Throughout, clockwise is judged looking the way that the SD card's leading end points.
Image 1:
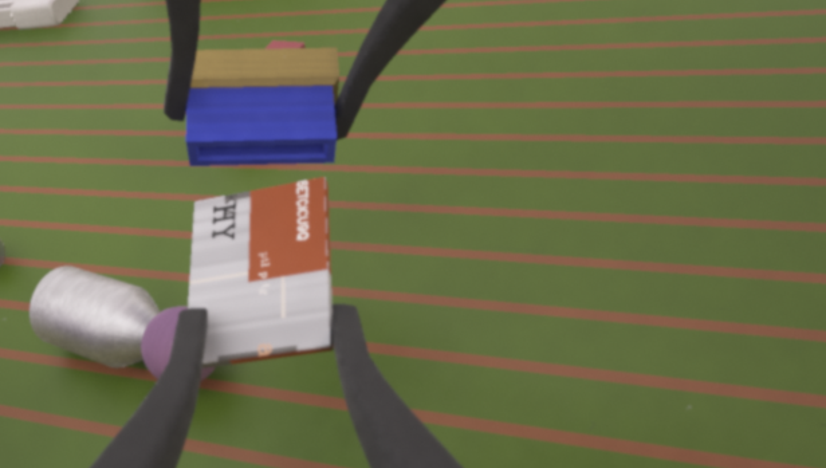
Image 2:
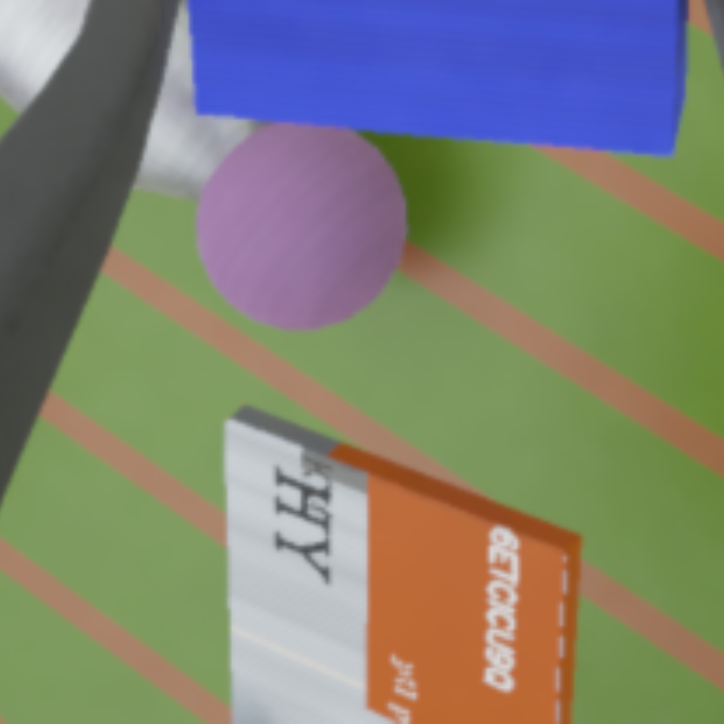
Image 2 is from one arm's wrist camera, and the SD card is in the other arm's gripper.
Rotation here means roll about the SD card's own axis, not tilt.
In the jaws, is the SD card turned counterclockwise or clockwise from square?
Counterclockwise

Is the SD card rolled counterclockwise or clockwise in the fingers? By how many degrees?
18° counterclockwise

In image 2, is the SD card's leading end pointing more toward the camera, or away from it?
Toward
